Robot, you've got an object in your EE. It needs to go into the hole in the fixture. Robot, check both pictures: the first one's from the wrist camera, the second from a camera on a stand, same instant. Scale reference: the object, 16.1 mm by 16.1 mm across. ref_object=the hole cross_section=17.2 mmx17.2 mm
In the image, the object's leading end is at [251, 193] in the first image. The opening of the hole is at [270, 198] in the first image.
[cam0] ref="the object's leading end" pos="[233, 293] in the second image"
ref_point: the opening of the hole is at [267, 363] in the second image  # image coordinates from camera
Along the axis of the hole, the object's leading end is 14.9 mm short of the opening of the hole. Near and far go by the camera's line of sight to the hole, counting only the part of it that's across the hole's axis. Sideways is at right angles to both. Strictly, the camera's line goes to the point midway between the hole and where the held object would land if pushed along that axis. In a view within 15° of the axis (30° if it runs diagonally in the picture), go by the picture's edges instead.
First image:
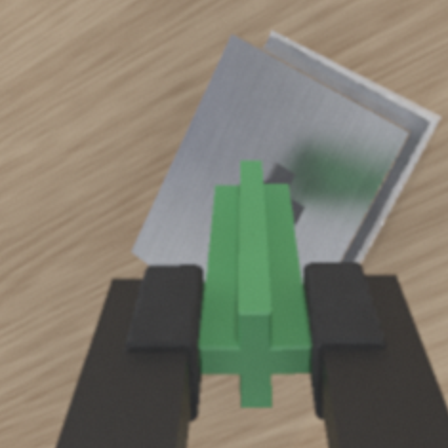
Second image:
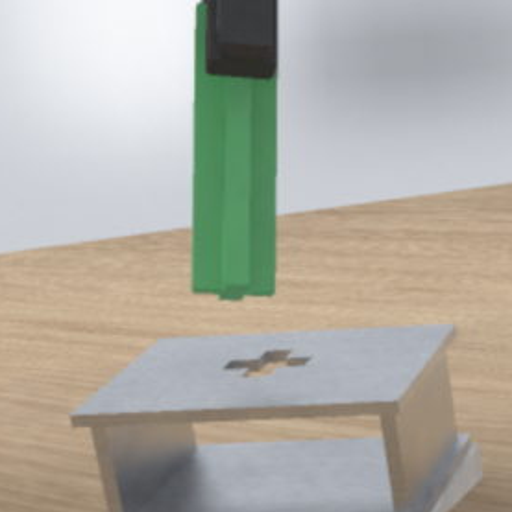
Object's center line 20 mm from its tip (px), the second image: [234, 194]
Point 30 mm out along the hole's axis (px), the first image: [213, 225]
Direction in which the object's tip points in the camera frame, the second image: [0.00, 1.00, -0.07]
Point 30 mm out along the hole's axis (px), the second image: [241, 217]

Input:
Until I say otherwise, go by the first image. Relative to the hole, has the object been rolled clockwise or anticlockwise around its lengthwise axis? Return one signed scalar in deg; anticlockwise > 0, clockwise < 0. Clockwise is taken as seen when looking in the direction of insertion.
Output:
+25

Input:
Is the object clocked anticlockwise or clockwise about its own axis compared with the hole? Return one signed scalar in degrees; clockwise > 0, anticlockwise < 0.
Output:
-25
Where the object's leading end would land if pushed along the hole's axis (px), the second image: [246, 364]

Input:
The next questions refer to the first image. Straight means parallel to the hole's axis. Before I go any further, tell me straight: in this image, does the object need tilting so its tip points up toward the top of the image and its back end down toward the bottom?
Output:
No

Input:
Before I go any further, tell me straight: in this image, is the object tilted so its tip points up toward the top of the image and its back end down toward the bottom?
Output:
Yes

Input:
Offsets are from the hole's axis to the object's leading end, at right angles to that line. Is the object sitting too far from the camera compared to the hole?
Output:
No

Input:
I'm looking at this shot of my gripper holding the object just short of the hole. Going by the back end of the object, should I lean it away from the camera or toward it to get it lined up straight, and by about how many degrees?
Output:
Away from the camera, 16°

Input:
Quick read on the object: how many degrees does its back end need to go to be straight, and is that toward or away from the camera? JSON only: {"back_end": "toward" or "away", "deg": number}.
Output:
{"back_end": "away", "deg": 16}
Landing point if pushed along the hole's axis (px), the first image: [277, 182]
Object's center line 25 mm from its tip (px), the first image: [252, 249]
